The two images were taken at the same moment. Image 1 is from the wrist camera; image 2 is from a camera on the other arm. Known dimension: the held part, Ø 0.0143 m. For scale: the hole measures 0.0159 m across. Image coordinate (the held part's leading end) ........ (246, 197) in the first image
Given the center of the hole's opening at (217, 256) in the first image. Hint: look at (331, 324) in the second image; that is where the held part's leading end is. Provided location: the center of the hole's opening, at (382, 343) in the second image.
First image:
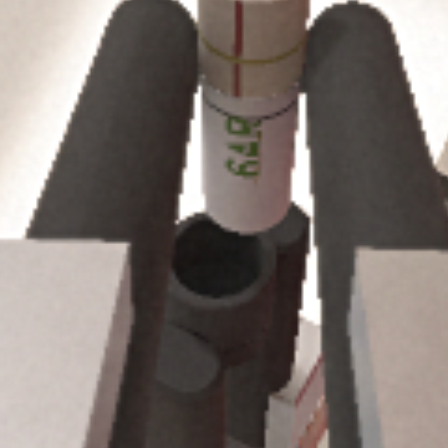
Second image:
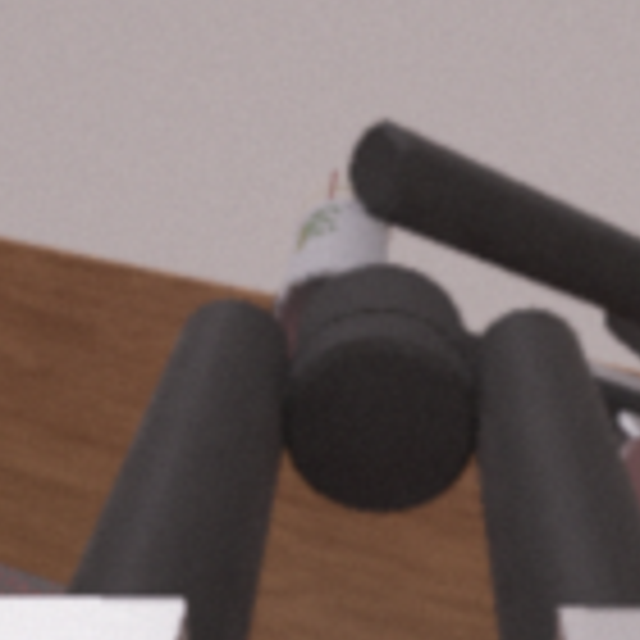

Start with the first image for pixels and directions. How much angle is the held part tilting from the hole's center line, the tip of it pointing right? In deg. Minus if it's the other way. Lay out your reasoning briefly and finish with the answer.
Tip at (246, 197)
30 mm back along its center line: (251, 71)
If it were straight, that would be at (251, 71)
The difference has a component of 0.0 px right
At about 7.35 px/mm, that's 0.0 / 7.35 = 0.0 mm
Its tail end leans asin(0.0 / 30) = 0° that way
Final answer: 0
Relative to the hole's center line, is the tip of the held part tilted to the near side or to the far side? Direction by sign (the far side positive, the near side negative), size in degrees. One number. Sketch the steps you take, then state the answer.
If it were straight, the held part would be seen about 35° from end-on
It's seen about 35° from end-on
Its tail end leans 35 - 35 = 0°
Final answer: 0
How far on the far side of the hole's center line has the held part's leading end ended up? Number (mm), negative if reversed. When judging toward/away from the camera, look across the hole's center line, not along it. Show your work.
The first image: tip at (246, 197), hole at (217, 256)
The second image: tip at (331, 324), hole at (382, 343)
Let g be the gap along the axis, d the offset away from the first image's camera, and s the offset to the right in the first image
s ≈ 4.7 mm
In the first image it looks 9.5 mm out along the axis: 0.52 g + 0.85 d - 0.02 s = 9.5
In the second image it looks -6.5 mm across the axis (right is positive): -0.88 d - 0.47 s = -6.5
Solving: g = 10.5 mm, d = 4.9 mm
Final answer: 4.9
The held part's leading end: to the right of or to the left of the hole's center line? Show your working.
Tip at (246, 197), hole at (217, 256)
Gap along the axis ≈ 10.4 mm
Pushed straight in, it lands at (245, 231)
Its miss has a component of 27.8 px right
Scale that way ≈ 5.93 px/mm
Offset = 27.8 / 5.93 = 4.7 mm
Final answer: Right
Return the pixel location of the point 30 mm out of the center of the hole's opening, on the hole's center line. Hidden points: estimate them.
(216, 146)
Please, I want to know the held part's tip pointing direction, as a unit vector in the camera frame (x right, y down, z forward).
[-0.06, 0.58, 0.81]
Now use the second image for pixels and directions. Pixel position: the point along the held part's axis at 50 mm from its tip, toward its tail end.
(346, 213)
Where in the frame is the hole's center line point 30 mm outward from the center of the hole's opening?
(384, 263)
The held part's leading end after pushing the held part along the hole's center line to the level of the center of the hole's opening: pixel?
(326, 356)
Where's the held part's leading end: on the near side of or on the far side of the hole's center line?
Far side
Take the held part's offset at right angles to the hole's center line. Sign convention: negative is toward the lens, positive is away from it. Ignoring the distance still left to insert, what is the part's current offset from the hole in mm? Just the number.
2.2
